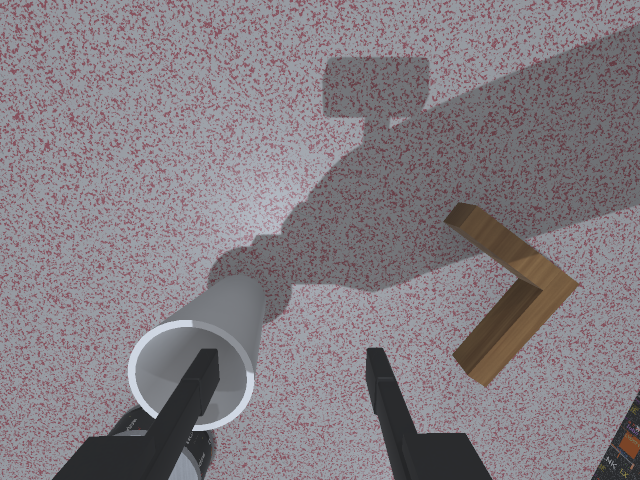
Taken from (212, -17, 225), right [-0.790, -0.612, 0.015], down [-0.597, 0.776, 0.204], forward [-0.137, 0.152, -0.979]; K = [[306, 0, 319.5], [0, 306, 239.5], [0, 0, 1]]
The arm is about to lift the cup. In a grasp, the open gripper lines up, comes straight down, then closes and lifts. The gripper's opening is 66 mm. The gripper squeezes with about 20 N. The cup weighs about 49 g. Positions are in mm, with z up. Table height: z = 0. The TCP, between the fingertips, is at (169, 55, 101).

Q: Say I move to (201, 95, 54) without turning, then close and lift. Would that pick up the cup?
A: Yes.

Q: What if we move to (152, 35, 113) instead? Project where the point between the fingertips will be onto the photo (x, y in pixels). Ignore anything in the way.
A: (353, 368)

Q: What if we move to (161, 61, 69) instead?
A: (303, 345)

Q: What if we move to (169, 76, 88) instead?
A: (269, 378)

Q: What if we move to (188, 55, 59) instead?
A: (272, 303)
